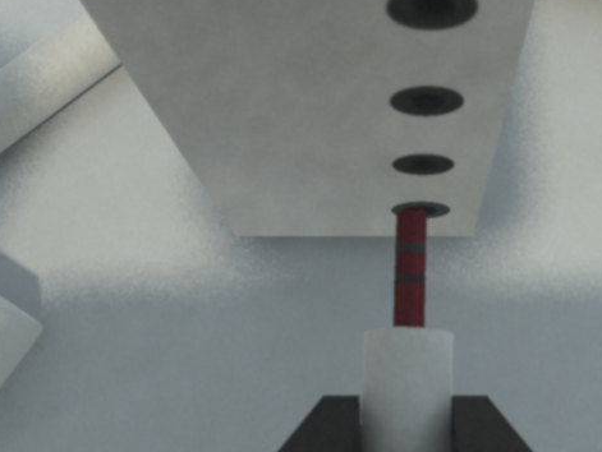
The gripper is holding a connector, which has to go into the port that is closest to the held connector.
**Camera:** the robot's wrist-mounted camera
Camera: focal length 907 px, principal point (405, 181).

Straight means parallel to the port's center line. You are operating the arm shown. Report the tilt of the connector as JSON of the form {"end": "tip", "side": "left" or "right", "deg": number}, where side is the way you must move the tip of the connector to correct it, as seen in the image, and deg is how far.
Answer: {"end": "tip", "side": "left", "deg": 1.5}
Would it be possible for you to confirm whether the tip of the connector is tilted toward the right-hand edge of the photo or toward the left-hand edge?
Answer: It is tilted toward the right-hand edge.
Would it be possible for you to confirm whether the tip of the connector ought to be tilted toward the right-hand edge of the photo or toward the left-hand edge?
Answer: It ought to be tilted toward the left-hand edge.
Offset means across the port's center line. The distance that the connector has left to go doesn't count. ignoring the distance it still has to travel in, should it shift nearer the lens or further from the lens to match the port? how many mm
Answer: nearer the lens, 1.4 mm
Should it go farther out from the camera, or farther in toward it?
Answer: Farther in toward the camera, 1.4 mm.
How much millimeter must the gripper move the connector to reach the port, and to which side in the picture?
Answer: 1.3 mm to the right
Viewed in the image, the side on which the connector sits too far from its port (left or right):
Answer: Left
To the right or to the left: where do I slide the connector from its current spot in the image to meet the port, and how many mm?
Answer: To the right, 1.3 mm
